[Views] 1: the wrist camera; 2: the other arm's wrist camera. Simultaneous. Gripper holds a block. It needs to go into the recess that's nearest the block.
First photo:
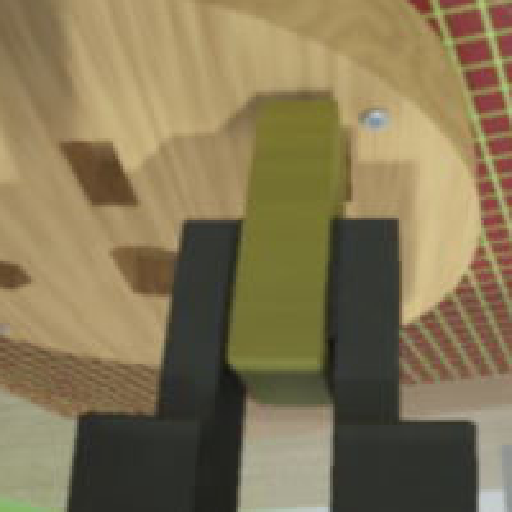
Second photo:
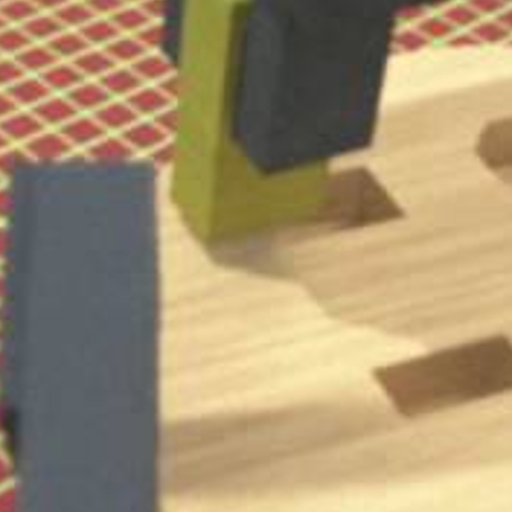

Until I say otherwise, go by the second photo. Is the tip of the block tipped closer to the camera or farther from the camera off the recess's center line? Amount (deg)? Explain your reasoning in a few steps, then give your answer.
If it were straight, the block would be seen about 52° from end-on
It's seen about 50° from end-on
Its rear end leans 52 - 50 = 2° closer to the camera, so its tip points farther from the camera
Answer: farther, 2°
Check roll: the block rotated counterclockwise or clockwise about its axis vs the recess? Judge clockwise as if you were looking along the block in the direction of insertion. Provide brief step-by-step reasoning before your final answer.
Across its tip, its midline runs from (189, 224) to (299, 193)
Matched to the recess, that would run from (187, 221) to (301, 195)
So it's rolled about 4° counterclockwise
Answer: counterclockwise
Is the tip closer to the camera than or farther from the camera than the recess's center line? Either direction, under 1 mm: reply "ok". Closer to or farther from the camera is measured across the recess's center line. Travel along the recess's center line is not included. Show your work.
The second photo: tip at (245, 208), recess at (324, 204)
The first photo: tip at (306, 137), recess at (312, 170)
Let g be the gap along the axis, d the offset away from the second photo's camera, and s the offset to the right in the second photo
s ≈ -13.4 mm
In the second photo it looks -2.5 mm out along the axis: 0.79 g + 0.61 d + 0.02 s = -2.5
In the first photo it looks -1.3 mm across the axis (right is positive): 0.9 d - 0.44 s = -1.3
Solving: g = 3.3 mm, d = -8.0 mm
Answer: closer
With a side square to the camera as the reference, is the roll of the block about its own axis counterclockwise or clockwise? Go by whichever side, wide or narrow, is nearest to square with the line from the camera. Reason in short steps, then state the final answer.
Across its tip, its midline runs from (189, 224) to (299, 193)
Square to the camera, that would run from (182, 200) to (307, 216)
So it's rolled about 33° counterclockwise
Answer: counterclockwise
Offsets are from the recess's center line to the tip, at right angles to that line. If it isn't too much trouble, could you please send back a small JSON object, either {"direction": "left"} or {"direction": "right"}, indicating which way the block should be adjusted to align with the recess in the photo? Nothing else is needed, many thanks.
{"direction": "right"}
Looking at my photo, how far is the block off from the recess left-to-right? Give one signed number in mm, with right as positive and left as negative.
-13.4 mm
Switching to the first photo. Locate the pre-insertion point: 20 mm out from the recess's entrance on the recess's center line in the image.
(309, 257)
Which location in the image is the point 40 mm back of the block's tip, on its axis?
(288, 339)
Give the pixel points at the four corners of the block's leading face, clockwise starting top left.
(263, 101), (335, 99), (345, 169), (281, 170)
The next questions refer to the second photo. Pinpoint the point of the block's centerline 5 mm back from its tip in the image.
(247, 185)
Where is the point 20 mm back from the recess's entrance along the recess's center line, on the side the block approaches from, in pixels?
(337, 109)
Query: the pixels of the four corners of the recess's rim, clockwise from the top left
(241, 191), (364, 164), (407, 216), (280, 246)
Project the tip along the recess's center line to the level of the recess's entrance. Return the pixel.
(243, 223)
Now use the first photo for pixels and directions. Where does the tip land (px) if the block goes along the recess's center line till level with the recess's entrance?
(307, 123)
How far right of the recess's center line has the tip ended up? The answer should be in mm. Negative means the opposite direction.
-1.4
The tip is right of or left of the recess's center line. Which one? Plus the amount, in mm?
left, 1.4 mm
